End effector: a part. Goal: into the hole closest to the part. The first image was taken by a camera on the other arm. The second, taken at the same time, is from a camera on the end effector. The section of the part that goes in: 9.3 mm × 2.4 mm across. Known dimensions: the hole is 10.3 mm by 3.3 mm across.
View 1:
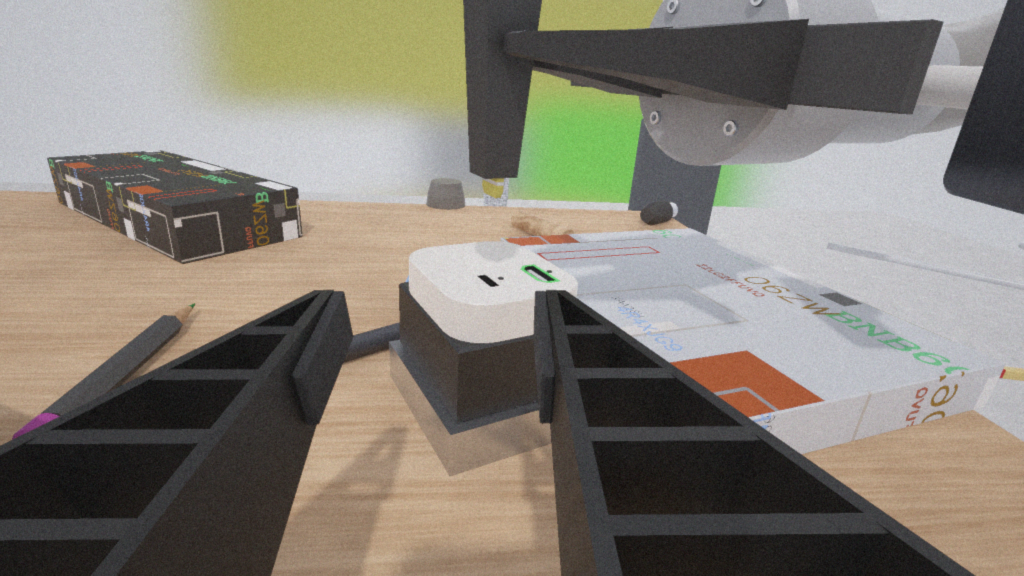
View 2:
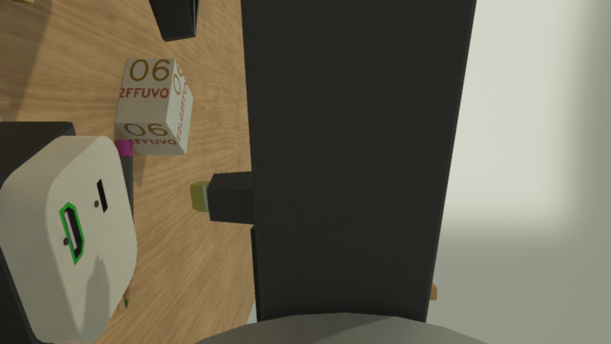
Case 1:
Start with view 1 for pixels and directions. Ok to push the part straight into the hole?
Yes. It's lined up and straight, so slide it straight in.

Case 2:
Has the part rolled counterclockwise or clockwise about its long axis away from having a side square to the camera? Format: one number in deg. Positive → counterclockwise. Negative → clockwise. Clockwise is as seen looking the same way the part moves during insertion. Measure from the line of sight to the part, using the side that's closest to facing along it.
+27.4
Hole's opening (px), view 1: [488, 280]
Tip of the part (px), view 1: [492, 195]
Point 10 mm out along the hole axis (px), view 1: [489, 249]
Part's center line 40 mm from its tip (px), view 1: [499, 43]
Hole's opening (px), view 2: [102, 196]
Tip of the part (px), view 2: [191, 196]
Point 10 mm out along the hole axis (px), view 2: [135, 196]
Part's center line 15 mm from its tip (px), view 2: [242, 197]
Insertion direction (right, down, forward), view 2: [-1.00, -0.01, 0.02]
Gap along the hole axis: 26.6 mm
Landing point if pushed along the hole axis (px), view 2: [102, 196]
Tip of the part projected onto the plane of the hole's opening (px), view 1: [488, 280]
